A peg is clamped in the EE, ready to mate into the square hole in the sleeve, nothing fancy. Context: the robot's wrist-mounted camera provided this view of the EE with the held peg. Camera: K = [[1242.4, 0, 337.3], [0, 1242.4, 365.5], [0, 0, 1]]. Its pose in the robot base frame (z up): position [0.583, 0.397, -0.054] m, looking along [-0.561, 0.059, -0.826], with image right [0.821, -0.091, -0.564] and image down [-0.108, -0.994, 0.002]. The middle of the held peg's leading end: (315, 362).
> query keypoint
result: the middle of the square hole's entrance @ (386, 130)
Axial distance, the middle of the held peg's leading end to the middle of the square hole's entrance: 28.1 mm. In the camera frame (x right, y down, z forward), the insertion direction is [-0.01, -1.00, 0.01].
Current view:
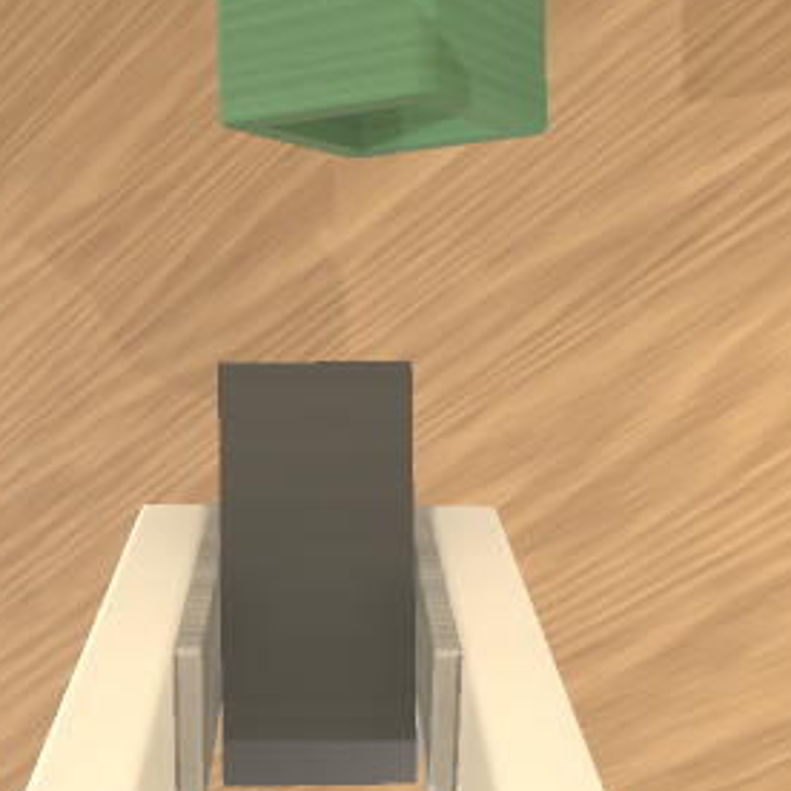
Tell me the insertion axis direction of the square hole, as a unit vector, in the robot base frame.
[0.09, 1.00, 0.00]
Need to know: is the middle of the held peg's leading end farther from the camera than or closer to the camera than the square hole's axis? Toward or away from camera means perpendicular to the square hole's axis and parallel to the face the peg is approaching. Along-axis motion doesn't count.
closer
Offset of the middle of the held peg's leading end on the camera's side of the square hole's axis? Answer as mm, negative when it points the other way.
13.3
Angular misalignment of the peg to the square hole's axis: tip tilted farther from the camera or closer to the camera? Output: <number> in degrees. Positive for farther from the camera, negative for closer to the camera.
0
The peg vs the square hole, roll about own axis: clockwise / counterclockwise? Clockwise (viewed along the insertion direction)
clockwise
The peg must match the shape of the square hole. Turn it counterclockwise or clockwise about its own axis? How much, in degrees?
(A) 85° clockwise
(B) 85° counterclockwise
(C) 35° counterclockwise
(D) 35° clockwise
C
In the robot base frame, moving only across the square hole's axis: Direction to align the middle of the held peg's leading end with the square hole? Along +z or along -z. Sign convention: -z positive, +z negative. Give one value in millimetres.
15.8
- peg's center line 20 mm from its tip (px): (317, 544)
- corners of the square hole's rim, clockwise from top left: (265, 127), (416, 103), (503, 132), (361, 151)
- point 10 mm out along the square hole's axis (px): (387, 212)
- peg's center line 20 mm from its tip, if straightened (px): (317, 544)
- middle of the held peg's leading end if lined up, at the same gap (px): (389, 362)
